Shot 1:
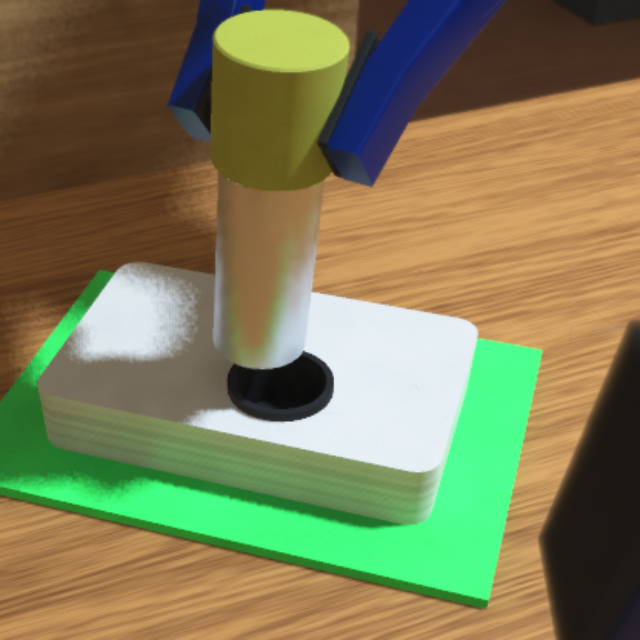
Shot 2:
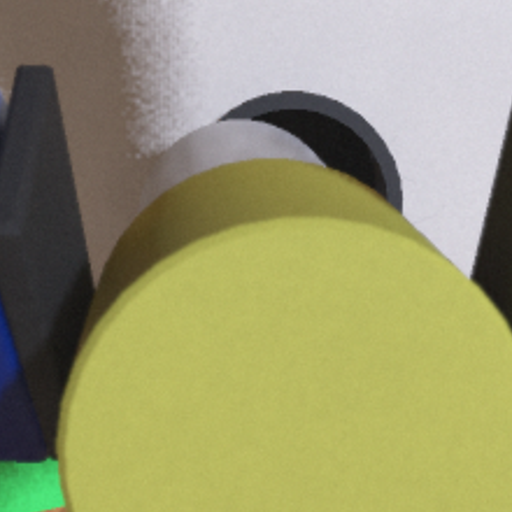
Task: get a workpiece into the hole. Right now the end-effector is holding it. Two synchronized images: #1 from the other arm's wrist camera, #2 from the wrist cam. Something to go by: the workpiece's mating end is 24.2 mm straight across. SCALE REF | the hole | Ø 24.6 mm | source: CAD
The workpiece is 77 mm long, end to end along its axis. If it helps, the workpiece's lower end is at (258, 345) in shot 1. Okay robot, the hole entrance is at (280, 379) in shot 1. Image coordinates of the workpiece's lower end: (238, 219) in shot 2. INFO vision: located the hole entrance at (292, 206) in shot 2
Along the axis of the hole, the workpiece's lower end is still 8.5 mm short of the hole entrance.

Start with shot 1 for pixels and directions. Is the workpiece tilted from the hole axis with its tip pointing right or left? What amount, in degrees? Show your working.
Tip at (258, 345)
50 mm back along its center line: (272, 164)
If it were straight, that would be at (261, 160)
The difference has a component of 11.3 px right
At about 4.45 px/mm, that's 11.3 / 4.45 = 2.5 mm
Its tail end leans asin(2.5 / 50) = 3° that way, so its tip points left
Final answer: 3 degrees left
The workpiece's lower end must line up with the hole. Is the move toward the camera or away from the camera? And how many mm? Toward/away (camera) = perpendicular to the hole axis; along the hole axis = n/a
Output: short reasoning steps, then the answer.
Tip at (258, 345), hole at (280, 379)
Gap along the axis ≈ 8.5 mm
Pushed straight in, it lands at (258, 371)
Its miss has a component of 7.6 px away from the camera
Scale that way ≈ 2.32 px/mm
Offset = 7.6 / 2.32 = 3.3 mm
Final answer: 3.3 mm toward
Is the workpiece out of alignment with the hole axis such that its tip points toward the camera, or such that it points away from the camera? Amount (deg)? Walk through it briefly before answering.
Tip at (258, 345)
50 mm back along its center line: (272, 164)
If it were straight, that would be at (261, 160)
The difference has a component of 3.8 px toward the camera
At about 2.14 px/mm, that's 3.8 / 2.14 = 1.8 mm
Its tail end leans asin(1.8 / 50) = 2° that way, so its tip points away from the camera
Final answer: 2 degrees away
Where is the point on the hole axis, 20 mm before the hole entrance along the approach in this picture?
(282, 315)
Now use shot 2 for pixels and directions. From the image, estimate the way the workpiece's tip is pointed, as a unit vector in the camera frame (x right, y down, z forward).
[-0.08, -0.31, 0.95]
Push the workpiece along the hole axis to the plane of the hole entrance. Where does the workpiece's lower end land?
(239, 207)
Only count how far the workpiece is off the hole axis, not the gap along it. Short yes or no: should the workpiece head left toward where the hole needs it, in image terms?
No
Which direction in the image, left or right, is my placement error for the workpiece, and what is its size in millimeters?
Left, 6.8 mm
